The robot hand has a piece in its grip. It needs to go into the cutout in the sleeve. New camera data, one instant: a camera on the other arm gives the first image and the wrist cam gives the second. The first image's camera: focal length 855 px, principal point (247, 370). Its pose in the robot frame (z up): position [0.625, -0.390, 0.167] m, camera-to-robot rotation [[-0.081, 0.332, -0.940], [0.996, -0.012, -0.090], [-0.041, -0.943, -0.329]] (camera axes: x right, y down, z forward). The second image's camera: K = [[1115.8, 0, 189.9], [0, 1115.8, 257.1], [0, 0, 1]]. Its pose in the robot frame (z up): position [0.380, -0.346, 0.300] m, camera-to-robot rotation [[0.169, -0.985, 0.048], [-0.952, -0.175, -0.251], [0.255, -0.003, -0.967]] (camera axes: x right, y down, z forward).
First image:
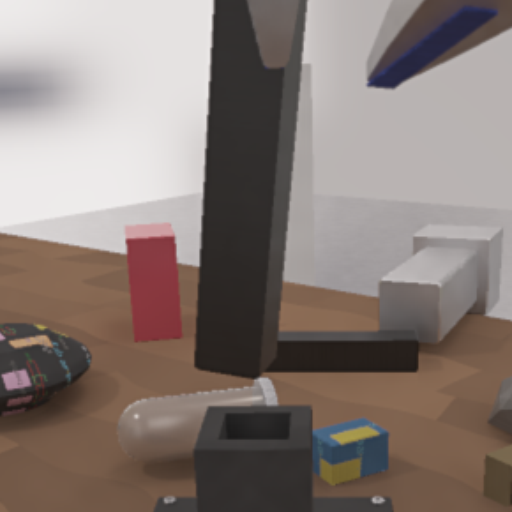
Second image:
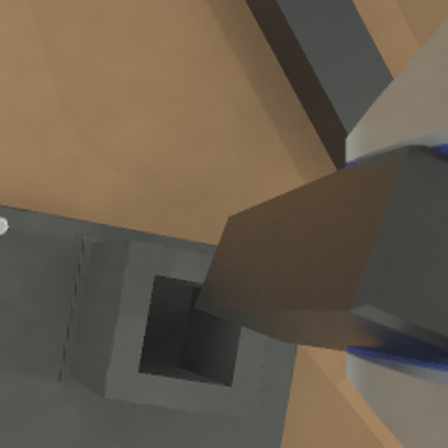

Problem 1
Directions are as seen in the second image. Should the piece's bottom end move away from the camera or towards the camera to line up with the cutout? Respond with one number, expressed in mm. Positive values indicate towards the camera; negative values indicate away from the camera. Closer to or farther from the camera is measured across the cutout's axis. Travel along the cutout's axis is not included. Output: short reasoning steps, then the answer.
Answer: The second image: tip at (254, 279), cutout at (193, 331)
The first image: tip at (235, 365), cutout at (255, 425)
Let g be the gap along the axis, d the offset away from the second image's camera, and s the offset downward in the second image
s ≈ -12.6 mm
In the second image it looks 9.7 mm out along the axis: 0.27 g + 0.96 d + 0.09 s = 9.7
In the first image it looks 17.8 mm out along the axis: 0.92 g + 0.02 d + 0.39 s = 17.8
Solving: g = 24.6 mm, d = 4.4 mm
So: 4.4
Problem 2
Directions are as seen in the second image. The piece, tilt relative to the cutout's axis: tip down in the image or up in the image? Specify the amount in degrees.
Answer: 1 degree down
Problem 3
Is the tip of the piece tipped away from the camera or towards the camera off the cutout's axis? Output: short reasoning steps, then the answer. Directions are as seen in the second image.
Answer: Tip at (254, 279)
50 mm back along its center line: (320, 273)
If it were straight, that would be at (353, 284)
The difference has a component of 33.7 px towards the camera
At about 5.93 px/mm, that's 33.7 / 5.93 = 5.7 mm
Its rear end leans asin(5.7 / 50) = 7° that way, so its tip points away from the camera
So: away
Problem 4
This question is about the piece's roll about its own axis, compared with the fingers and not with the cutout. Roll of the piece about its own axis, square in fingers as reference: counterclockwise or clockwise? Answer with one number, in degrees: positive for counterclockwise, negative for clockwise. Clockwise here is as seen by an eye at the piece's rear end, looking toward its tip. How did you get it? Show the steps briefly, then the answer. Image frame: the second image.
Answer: Across its tip, its midline runs from (240, 319) to (269, 240)
Square in the fingers, that would run from (255, 322) to (254, 237)
So it's rolled about 21° clockwise
So: -21
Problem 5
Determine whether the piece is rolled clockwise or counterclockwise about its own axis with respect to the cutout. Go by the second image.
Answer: clockwise
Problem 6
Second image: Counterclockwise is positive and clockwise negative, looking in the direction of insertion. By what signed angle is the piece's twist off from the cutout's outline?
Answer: -11°
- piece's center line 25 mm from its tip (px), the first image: (241, 283)
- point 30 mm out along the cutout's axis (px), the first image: (252, 334)
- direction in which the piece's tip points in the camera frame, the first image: [-0.07, 0.93, 0.35]
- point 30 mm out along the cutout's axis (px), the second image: (233, 340)
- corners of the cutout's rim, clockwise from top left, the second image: (154, 274), (247, 291), (231, 387), (137, 372)
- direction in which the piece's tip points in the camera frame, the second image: [-0.15, 0.04, 0.99]
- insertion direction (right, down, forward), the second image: [-0.26, 0.00, 0.97]
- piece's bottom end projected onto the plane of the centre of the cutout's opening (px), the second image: (220, 278)
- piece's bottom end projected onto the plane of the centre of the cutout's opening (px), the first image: (239, 442)
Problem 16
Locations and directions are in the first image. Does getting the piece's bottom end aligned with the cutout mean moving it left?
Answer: no
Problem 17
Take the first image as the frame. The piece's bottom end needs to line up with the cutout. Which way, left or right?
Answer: right
